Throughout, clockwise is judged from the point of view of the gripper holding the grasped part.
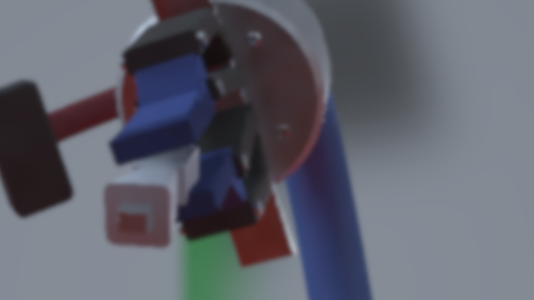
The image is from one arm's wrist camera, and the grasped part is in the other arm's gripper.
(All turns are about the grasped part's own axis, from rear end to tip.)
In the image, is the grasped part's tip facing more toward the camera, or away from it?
Toward
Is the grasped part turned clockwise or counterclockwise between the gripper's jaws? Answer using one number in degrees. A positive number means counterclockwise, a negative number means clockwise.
19
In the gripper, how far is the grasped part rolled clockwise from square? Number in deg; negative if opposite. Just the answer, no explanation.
-19
